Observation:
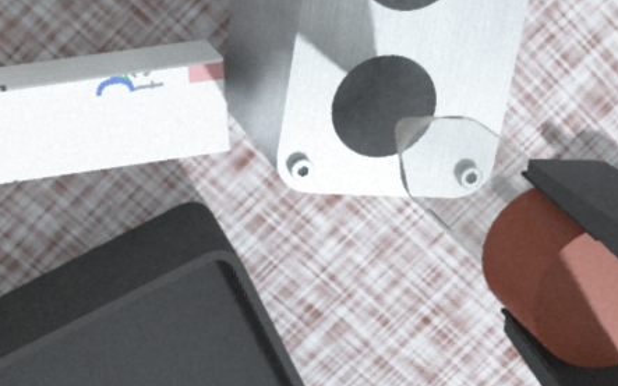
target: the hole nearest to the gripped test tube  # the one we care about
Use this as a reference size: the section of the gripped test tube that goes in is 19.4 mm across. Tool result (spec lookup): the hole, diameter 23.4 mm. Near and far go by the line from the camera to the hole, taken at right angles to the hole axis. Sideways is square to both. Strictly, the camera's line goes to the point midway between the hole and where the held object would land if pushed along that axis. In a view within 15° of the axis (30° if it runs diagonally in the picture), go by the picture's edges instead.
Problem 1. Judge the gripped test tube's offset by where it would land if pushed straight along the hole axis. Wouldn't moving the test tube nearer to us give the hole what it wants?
Yes
